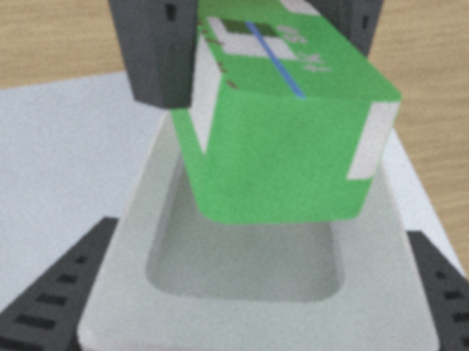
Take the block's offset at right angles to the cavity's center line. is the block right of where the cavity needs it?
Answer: no
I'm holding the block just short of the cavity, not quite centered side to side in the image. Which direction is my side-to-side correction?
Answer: Rightward.
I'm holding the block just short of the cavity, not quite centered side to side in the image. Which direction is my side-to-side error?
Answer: Leftward.
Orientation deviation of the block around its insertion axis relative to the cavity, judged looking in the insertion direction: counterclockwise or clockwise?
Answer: counterclockwise
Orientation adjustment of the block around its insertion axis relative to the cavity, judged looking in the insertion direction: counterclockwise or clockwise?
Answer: clockwise
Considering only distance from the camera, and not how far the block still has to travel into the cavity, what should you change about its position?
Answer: Move it closer to the camera
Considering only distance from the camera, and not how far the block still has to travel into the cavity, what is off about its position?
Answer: It is too far from the camera
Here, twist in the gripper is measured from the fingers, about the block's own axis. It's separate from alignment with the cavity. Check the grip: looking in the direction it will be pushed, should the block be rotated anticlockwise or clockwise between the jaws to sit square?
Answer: It should be rotated anticlockwise between the jaws.
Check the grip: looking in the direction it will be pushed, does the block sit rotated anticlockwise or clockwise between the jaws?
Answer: It sits rotated clockwise between the jaws.
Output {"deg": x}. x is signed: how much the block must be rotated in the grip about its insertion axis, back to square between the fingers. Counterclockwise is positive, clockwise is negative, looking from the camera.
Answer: {"deg": 18.9}
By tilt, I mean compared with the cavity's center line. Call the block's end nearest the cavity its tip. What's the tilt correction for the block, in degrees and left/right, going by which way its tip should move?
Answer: 10.3° right
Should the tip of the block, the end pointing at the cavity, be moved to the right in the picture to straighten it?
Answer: Yes
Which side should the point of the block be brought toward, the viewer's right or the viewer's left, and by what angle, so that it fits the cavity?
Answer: The viewer's right, 10.3°
